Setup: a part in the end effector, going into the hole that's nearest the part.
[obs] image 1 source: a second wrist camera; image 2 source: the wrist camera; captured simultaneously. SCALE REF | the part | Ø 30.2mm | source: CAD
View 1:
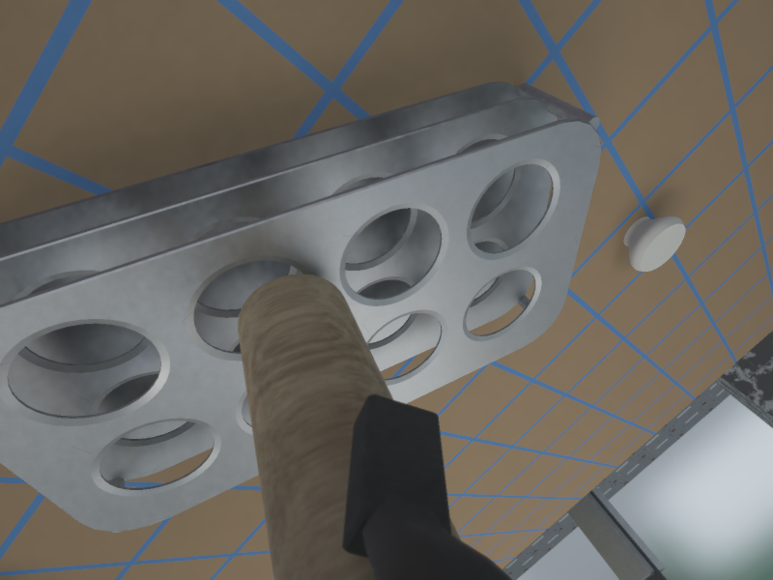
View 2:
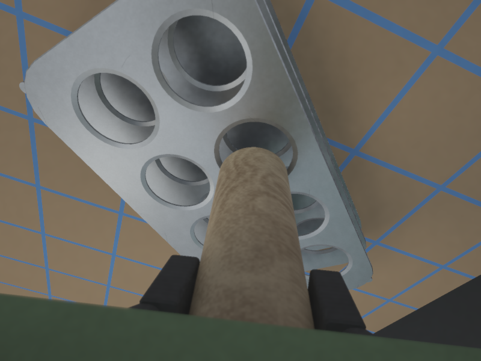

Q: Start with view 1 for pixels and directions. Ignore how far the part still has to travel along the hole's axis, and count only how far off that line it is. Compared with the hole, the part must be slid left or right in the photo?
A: Left
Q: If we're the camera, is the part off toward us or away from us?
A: away from us
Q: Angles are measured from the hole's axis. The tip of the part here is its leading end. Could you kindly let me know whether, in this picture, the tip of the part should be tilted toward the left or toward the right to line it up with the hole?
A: The tip should be tilted toward the left.
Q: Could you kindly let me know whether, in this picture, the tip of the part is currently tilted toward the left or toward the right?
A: The tip is tilted toward the right.
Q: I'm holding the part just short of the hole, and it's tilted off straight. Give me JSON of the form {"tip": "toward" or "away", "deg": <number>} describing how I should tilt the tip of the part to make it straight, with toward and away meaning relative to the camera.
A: {"tip": "toward", "deg": 8}
